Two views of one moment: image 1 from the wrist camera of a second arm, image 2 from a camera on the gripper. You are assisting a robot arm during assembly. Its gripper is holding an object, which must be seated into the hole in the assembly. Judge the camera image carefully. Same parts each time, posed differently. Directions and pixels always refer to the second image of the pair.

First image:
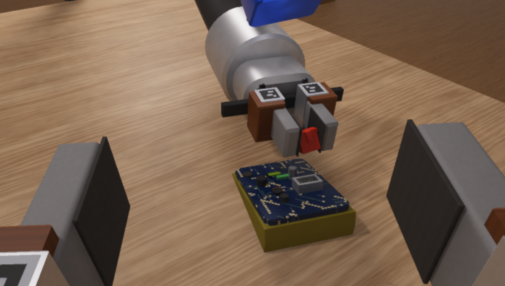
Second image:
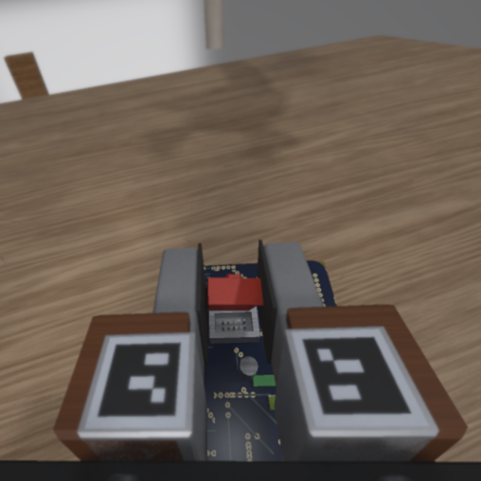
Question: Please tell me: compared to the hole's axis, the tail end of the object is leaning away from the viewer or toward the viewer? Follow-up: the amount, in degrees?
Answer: 13° toward
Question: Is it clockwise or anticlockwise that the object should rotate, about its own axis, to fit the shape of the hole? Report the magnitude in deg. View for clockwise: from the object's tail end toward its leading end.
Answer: 0°
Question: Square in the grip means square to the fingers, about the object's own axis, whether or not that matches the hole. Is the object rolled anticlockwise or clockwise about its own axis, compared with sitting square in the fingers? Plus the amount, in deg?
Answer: 1° clockwise
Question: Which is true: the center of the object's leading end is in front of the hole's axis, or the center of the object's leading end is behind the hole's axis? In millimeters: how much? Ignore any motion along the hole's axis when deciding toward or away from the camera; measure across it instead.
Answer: 0.7 mm in front
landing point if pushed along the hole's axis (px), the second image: (228, 323)

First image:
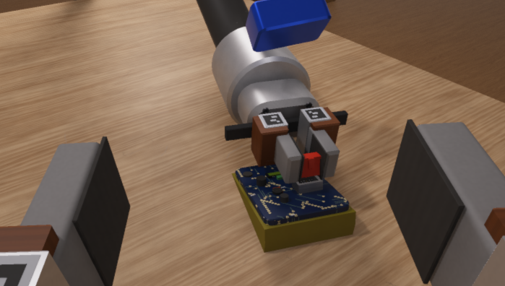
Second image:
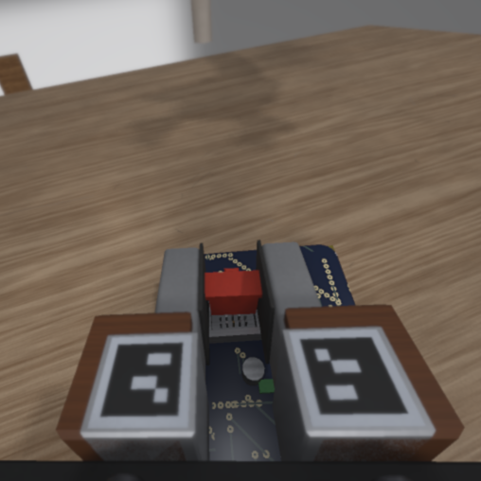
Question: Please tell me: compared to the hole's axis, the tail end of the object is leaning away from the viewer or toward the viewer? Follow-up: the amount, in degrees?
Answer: 0°
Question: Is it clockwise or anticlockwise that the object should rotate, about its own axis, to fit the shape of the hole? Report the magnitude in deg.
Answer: 2° anticlockwise
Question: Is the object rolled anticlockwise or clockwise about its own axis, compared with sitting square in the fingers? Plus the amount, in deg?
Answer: 0°
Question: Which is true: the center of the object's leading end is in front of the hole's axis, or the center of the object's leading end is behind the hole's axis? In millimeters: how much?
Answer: 2.0 mm behind
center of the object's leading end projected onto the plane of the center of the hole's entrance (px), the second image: (232, 310)
